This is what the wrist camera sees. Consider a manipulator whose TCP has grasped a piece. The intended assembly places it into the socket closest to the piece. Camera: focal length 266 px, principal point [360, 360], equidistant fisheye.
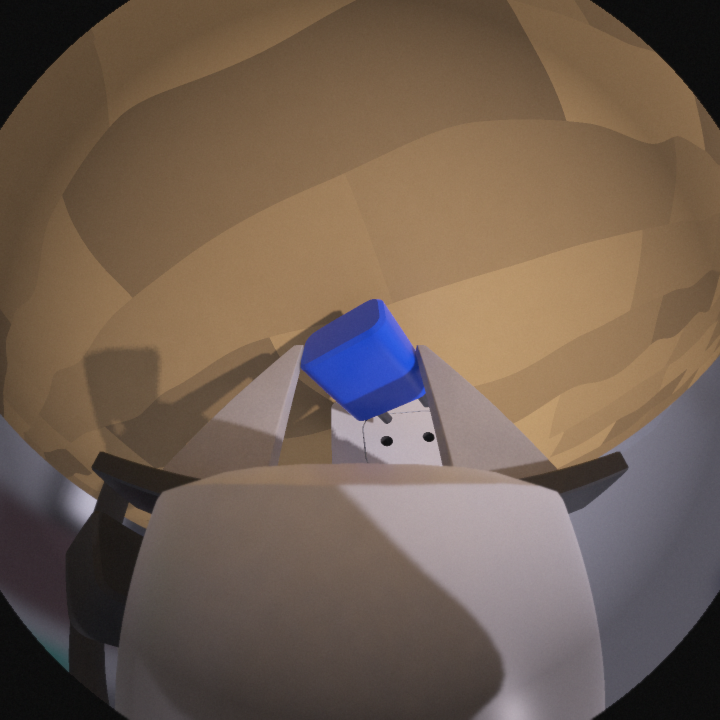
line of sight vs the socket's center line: 35 degrees
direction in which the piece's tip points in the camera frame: [0.55, 0.64, 0.54]
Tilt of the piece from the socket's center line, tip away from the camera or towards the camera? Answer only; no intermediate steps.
away
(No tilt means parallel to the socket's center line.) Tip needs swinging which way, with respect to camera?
Toward the camera.
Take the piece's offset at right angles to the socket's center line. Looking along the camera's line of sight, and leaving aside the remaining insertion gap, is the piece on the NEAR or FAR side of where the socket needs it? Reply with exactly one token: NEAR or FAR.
FAR
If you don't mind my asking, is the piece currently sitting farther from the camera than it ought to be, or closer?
farther
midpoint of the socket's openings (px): [408, 439]
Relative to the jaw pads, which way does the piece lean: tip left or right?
right
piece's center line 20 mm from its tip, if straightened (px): [414, 377]
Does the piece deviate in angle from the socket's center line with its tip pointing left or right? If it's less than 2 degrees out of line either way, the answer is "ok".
right
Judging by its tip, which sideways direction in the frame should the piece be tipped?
Left
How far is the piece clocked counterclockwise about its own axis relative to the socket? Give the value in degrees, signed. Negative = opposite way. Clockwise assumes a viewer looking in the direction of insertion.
-4
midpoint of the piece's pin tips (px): [407, 412]
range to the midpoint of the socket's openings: 11.9 cm
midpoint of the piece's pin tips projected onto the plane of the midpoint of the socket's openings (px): [404, 426]
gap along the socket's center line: 10 mm
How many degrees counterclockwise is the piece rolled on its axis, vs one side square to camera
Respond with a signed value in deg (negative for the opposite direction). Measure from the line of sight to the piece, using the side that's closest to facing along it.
-24
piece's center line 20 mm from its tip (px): [384, 385]
